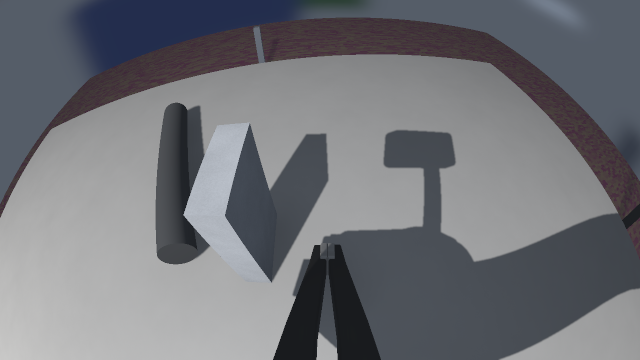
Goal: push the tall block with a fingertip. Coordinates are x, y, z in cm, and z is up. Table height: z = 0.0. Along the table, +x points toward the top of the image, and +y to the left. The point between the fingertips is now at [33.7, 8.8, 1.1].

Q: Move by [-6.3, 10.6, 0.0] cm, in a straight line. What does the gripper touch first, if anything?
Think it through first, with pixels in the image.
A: Path of the gripper's tip: [327, 252] to [180, 323]
Height above the table: 1.1 cm to 1.1 cm
After 3.7 cm, a finger hits the tall block at [265, 275].
Answer: The tall block

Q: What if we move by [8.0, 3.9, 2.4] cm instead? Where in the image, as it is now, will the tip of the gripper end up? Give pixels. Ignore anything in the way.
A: [279, 151]

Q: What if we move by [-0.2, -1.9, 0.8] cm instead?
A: [355, 249]
